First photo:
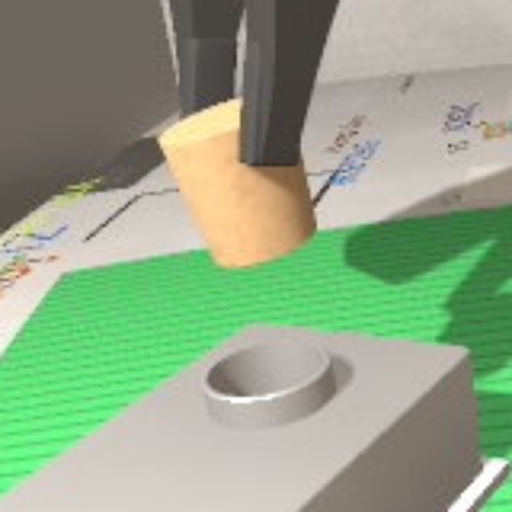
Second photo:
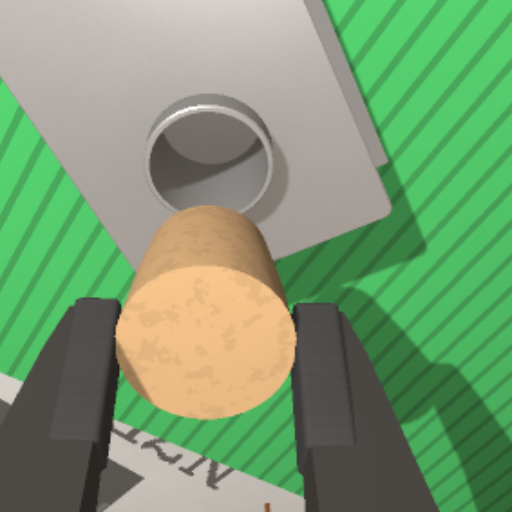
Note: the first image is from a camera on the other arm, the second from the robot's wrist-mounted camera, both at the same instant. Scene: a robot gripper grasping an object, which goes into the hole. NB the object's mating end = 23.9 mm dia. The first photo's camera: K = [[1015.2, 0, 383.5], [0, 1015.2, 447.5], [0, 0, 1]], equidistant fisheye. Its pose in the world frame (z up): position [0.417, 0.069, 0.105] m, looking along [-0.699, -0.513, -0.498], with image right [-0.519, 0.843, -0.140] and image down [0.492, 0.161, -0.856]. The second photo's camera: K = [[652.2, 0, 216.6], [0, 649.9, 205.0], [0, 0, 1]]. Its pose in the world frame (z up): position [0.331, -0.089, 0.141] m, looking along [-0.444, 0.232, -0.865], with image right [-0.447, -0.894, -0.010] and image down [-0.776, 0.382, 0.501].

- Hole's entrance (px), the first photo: (265, 367)
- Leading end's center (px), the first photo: (265, 240)
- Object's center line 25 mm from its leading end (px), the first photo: (224, 124)
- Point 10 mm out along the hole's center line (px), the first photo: (255, 323)
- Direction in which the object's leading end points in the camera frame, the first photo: [0.26, 0.80, 0.54]
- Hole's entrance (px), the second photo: (208, 167)
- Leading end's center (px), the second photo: (208, 261)
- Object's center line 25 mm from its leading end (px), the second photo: (205, 340)
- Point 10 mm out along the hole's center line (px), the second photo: (207, 190)
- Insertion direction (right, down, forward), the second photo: [0.01, -0.50, 0.87]
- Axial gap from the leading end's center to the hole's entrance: 25.7 mm
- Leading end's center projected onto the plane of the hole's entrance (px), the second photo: (211, 191)
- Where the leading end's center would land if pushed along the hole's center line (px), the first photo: (288, 357)
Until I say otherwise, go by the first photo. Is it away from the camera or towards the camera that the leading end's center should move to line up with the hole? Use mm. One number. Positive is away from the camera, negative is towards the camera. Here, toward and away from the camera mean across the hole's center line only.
-2.5
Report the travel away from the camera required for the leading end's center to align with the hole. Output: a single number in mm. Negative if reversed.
-2.5
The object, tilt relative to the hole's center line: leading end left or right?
Right
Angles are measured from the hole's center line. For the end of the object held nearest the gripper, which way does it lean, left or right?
left
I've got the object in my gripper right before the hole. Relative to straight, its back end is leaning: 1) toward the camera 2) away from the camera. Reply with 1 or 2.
1
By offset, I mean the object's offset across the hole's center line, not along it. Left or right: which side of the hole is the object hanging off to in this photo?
right
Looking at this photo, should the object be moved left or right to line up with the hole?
It should be moved left.
